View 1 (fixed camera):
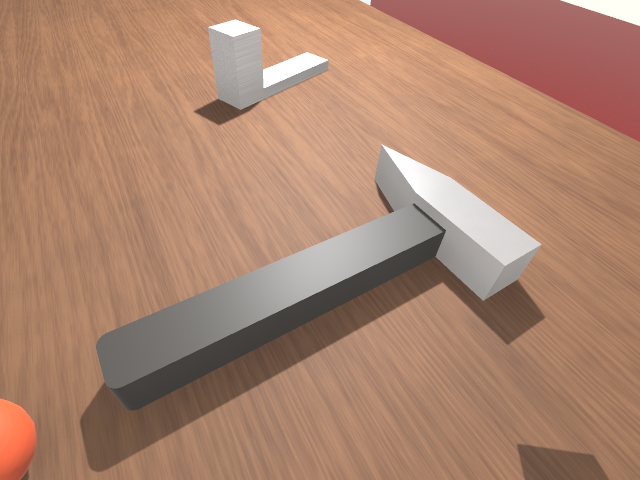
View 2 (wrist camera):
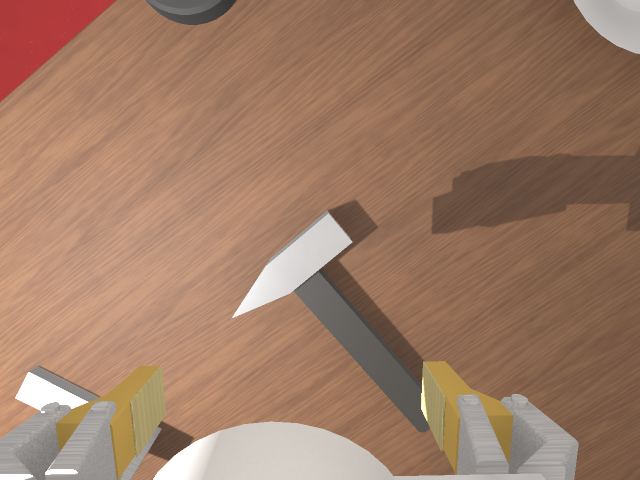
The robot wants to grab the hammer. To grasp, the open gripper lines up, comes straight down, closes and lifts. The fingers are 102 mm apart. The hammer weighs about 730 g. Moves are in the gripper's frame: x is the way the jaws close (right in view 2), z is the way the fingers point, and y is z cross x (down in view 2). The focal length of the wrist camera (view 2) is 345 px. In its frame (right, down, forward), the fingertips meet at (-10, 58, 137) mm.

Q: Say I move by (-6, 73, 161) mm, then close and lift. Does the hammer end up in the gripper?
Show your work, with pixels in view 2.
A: Open fingertips: (243, 357) and (357, 355)
Their height above the table: 18 mm
Way in: a finger hits the hammer at (359, 347).
Answer: No
